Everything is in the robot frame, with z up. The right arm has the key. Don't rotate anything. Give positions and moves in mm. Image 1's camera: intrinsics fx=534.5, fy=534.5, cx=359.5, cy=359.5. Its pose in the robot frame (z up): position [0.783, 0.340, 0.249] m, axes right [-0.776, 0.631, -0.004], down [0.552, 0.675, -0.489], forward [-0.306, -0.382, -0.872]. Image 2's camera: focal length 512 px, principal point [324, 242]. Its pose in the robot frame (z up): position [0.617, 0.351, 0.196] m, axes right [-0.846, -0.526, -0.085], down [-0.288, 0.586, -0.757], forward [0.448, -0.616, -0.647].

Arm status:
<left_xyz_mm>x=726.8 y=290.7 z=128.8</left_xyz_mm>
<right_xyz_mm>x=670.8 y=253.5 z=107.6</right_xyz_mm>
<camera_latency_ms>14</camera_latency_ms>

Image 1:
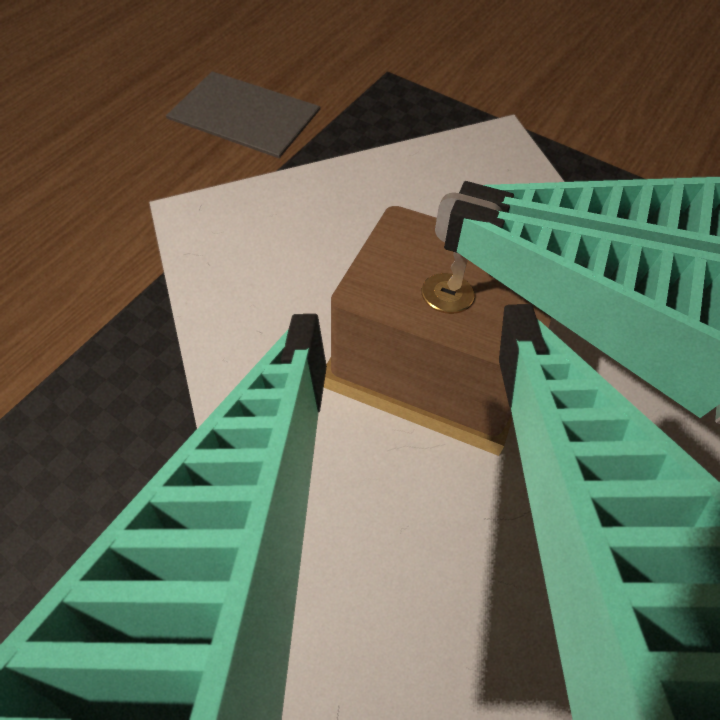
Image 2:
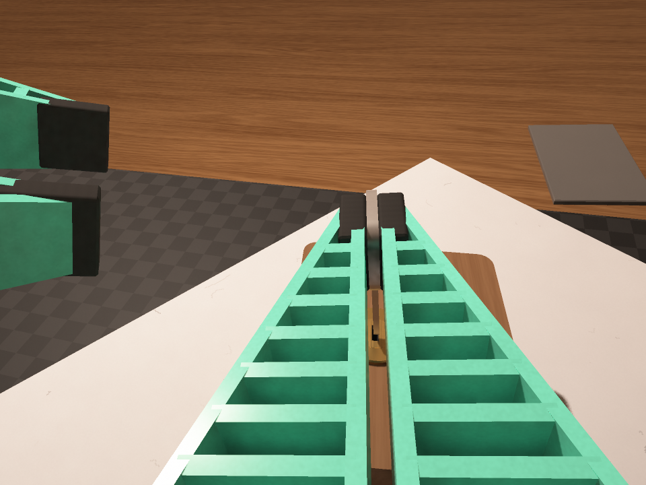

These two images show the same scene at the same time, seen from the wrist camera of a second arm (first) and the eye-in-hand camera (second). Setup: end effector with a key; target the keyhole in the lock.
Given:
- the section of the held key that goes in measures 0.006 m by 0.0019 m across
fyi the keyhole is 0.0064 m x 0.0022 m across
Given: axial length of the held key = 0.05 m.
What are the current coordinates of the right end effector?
x=670.8 y=253.5 z=107.6
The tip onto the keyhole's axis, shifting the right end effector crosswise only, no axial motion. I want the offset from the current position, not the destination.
x=0.9 y=-1.4 z=0.0
